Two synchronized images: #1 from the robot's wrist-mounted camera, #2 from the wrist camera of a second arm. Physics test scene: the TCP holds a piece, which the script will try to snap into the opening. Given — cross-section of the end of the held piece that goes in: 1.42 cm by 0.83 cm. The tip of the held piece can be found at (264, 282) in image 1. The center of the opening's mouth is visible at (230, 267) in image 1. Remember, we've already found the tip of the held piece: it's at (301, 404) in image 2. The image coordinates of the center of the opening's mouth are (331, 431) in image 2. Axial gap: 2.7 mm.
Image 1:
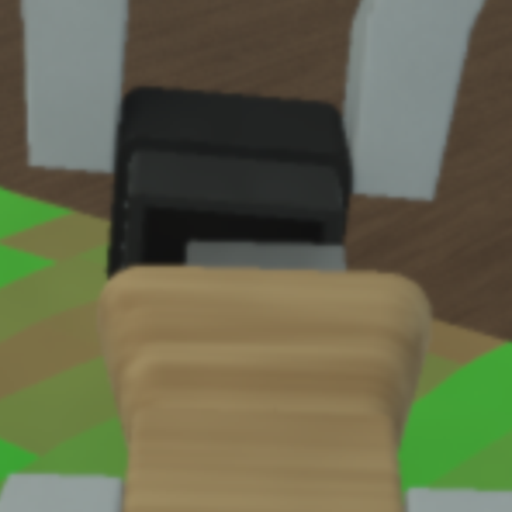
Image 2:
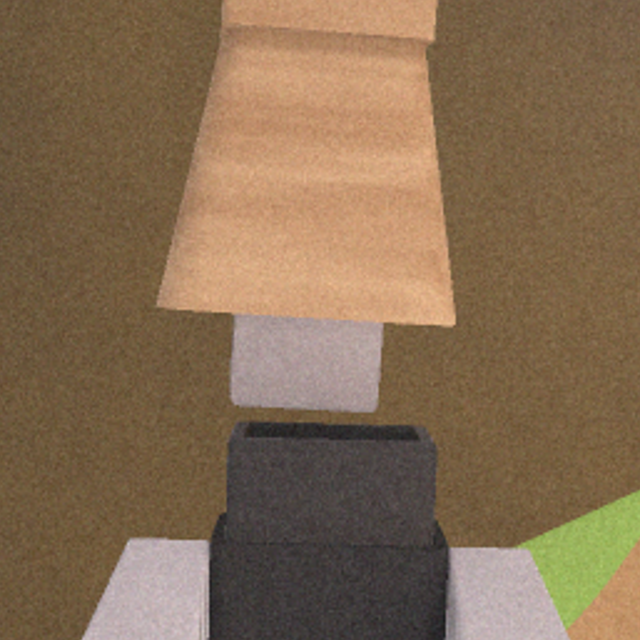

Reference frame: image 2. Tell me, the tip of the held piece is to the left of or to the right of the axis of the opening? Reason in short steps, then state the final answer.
Tip at (301, 404), opening at (331, 431)
Gap along the axis ≈ 2.7 mm
Pushed straight in, it lands at (300, 431)
Its miss has a component of 31.5 px left
Scale that way ≈ 10.01 px/mm
Offset = 31.5 / 10.01 = 3.1 mm
Answer: Left

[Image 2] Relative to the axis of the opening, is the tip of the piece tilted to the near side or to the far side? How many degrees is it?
0 degrees

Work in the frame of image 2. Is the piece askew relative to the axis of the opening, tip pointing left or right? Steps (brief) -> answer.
Tip at (301, 404)
30 mm back along its center line: (320, 94)
If it were straight, that would be at (309, 93)
The difference has a component of 11.7 px right
At about 10.38 px/mm, that's 11.7 / 10.38 = 1.1 mm
Its tail end leans asin(1.1 / 30) = 2° that way, so its tip points left
Answer: Left

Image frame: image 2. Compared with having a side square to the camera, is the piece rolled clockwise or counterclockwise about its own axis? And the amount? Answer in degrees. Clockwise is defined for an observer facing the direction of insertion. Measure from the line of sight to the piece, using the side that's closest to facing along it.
Counterclockwise, 4 degrees

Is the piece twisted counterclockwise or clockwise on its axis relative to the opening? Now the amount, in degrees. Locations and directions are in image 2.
Counterclockwise, 4 degrees
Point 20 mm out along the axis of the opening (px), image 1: (234, 367)
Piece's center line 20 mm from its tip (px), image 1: (263, 384)
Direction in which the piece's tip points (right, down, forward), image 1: [0.03, -0.44, 0.90]
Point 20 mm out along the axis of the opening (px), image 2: (337, 228)
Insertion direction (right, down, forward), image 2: [-0.03, 0.99, 0.15]
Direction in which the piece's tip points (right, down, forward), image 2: [-0.07, 0.99, 0.15]
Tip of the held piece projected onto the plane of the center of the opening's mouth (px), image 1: (263, 269)
